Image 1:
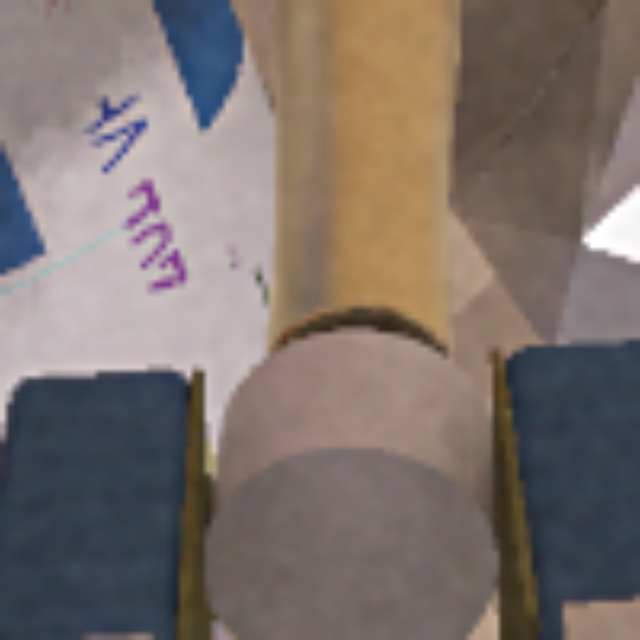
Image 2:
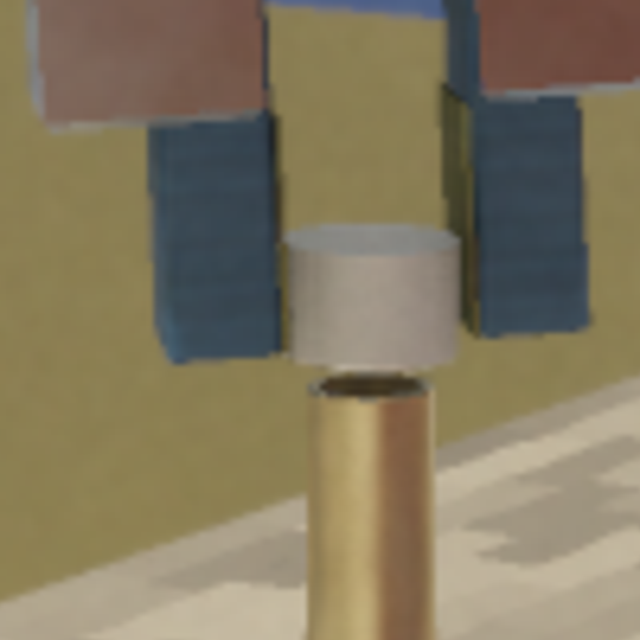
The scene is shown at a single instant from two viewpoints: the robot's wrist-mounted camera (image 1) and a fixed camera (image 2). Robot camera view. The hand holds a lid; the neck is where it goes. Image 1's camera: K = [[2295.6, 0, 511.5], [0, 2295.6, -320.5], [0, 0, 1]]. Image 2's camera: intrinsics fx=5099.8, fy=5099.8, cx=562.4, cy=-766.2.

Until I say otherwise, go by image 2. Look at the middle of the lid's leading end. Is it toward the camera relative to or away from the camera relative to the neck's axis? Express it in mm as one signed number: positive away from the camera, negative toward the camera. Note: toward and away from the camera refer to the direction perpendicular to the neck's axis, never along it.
2.3
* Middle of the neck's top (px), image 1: (358, 385)
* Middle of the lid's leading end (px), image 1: (357, 441)
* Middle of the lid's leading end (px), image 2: (368, 353)
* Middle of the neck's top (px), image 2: (370, 385)
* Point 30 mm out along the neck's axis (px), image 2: (369, 74)
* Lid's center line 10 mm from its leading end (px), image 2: (371, 250)
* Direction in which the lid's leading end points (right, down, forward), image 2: [-0.02, 1.00, -0.01]
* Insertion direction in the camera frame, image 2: [0.00, 1.00, -0.01]
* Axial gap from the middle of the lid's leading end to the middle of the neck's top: 2.6 mm
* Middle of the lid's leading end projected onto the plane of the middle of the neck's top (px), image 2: (369, 380)
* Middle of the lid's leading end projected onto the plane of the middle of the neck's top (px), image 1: (357, 414)
